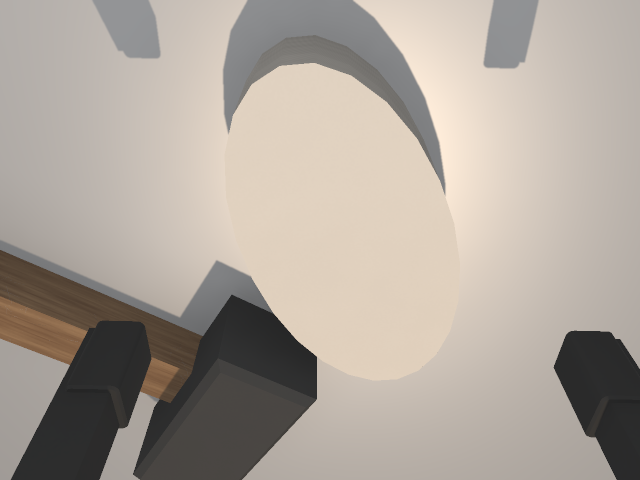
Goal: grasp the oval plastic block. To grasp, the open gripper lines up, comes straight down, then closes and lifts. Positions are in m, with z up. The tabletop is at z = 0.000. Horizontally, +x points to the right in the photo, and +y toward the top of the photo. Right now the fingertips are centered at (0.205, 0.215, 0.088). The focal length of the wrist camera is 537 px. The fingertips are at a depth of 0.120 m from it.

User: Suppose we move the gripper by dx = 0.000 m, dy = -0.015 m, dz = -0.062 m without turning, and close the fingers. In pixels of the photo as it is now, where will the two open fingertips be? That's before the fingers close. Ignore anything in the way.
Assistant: (207, 240) and (481, 247)

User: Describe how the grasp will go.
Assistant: It's held firmly, and lifts cleanly.
